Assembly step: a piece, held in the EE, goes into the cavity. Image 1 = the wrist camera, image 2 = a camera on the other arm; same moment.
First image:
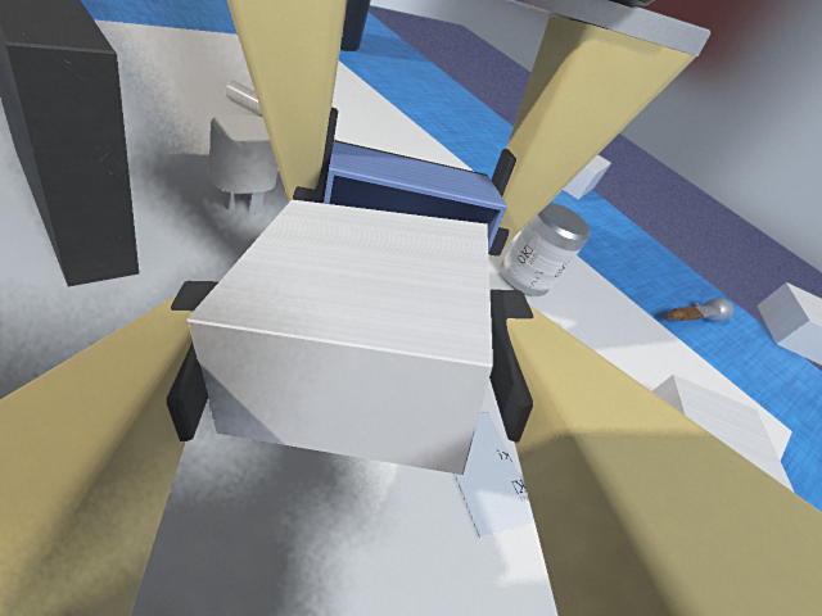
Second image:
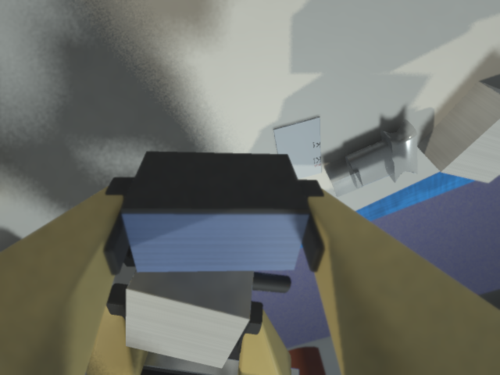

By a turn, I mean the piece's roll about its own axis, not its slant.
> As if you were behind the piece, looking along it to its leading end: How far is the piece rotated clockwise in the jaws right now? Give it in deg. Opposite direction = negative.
0
